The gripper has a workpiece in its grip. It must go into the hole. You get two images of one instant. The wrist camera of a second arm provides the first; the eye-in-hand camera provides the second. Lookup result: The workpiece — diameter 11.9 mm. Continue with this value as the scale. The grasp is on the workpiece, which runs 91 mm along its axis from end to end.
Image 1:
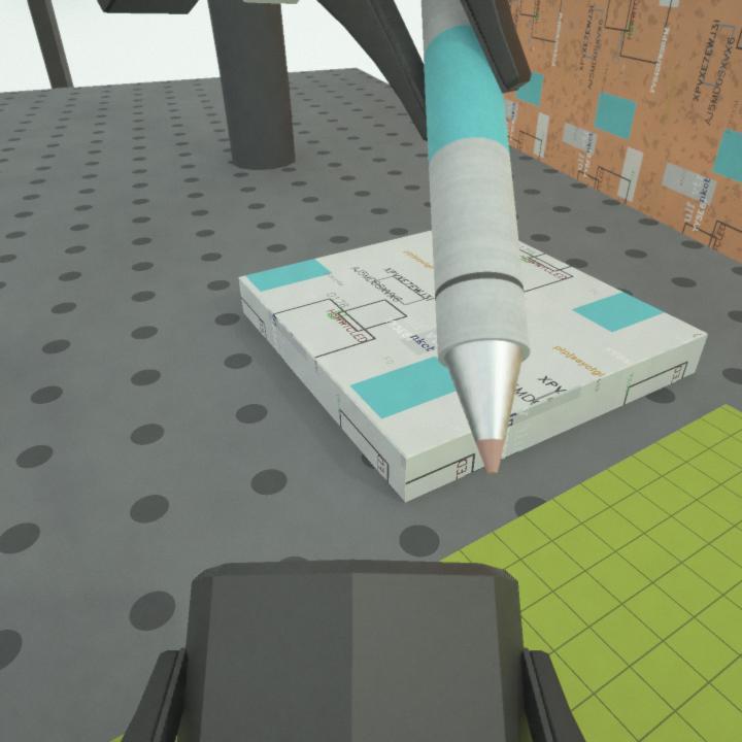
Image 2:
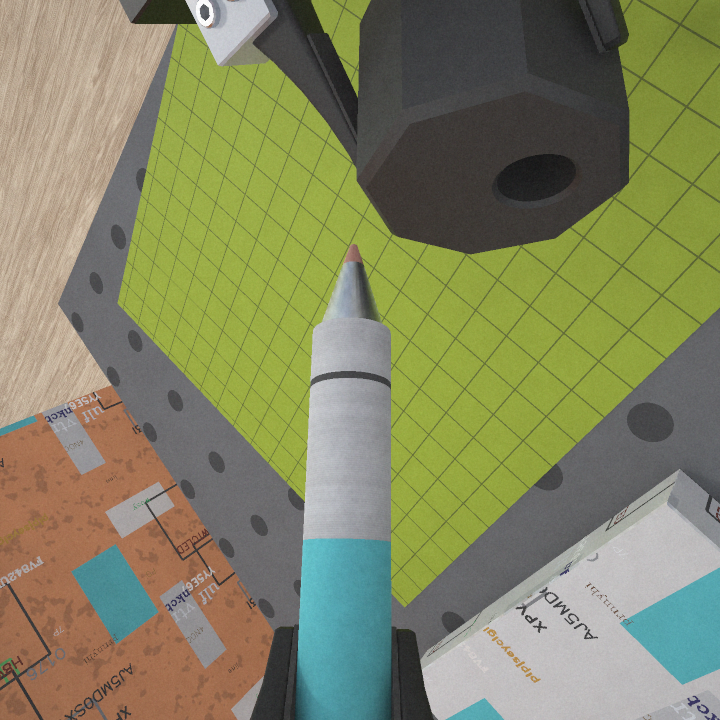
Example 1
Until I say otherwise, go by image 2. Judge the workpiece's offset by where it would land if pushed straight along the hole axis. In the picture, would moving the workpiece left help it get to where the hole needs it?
No
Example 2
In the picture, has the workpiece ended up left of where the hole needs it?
Yes
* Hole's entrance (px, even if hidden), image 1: (314, 571)
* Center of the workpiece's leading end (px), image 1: (492, 473)
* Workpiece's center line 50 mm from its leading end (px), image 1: (467, 144)
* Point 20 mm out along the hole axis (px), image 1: (317, 437)
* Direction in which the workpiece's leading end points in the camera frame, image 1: [0.00, 0.93, -0.36]
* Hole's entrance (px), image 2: (536, 183)
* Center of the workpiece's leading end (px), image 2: (353, 246)
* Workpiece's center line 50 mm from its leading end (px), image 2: (346, 572)
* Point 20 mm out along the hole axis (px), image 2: (547, 293)
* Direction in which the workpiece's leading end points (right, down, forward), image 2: [0.02, -0.94, 0.35]
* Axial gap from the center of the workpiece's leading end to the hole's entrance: 10.5 mm
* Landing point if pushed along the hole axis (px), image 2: (354, 191)
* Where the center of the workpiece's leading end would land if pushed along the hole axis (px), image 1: (499, 562)
